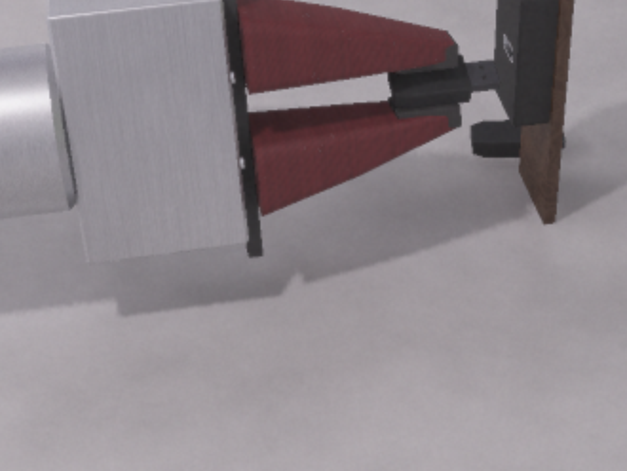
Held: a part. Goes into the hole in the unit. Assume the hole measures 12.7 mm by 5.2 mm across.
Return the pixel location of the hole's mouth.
(508, 48)
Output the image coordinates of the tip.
(496, 74)
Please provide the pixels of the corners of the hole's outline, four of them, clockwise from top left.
(504, 34), (512, 50), (512, 62), (503, 45)
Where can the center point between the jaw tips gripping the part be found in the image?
(454, 78)
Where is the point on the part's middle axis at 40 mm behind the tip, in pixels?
(396, 86)
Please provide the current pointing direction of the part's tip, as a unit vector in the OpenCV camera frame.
[0.98, -0.14, 0.13]
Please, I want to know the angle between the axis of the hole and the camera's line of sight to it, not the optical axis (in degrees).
75.6°
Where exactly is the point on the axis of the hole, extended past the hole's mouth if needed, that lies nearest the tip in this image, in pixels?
(485, 50)
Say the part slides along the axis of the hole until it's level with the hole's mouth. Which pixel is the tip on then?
(519, 71)
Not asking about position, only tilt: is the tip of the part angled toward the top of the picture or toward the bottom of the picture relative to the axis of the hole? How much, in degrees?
0.0°
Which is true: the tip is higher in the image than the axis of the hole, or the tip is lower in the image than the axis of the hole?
Lower
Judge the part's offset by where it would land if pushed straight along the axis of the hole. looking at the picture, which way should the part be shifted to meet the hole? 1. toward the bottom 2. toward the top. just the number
2
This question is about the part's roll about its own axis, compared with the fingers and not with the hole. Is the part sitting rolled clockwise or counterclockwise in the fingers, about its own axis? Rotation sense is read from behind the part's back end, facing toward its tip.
Clockwise
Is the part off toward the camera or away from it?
toward
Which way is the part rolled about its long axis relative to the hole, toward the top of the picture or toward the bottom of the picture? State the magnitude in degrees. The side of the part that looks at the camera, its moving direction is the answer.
Can't tell exactly from this view: somewhere between 7.0° up and 22.0° down. I'd look again from closer, or from another side.
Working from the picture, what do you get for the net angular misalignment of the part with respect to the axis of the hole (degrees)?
0.7°
